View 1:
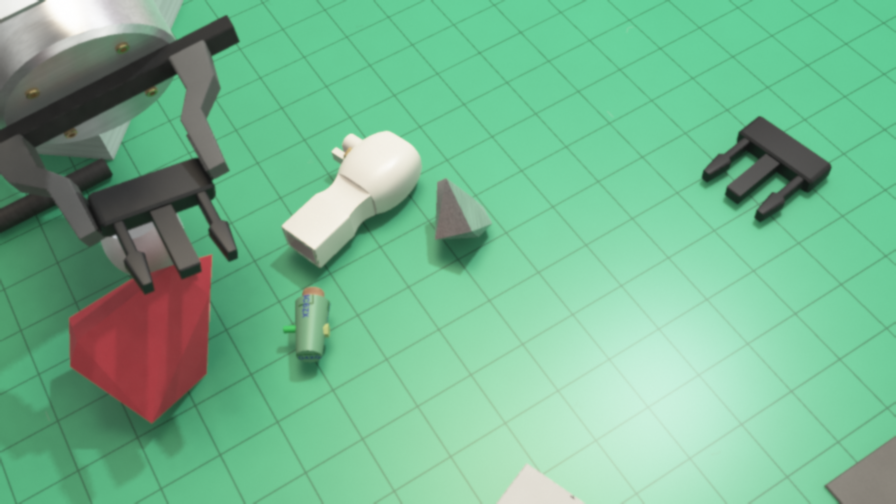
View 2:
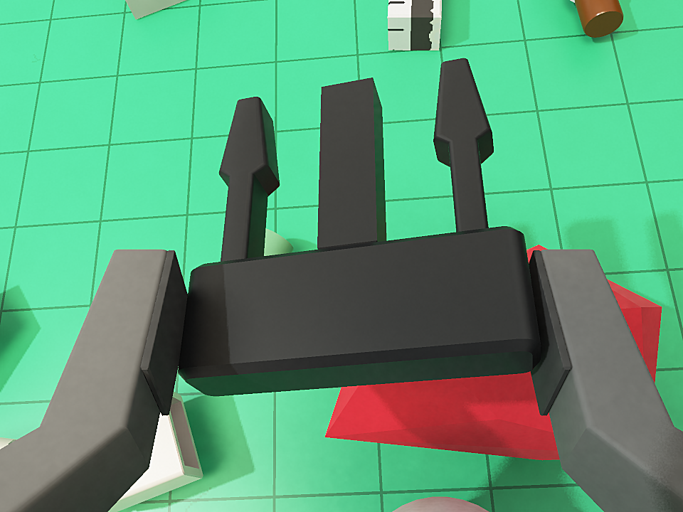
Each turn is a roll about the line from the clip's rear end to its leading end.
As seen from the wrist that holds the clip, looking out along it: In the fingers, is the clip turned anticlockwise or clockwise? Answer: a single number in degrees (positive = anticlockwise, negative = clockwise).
15
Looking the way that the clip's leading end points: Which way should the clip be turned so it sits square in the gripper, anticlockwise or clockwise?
Clockwise
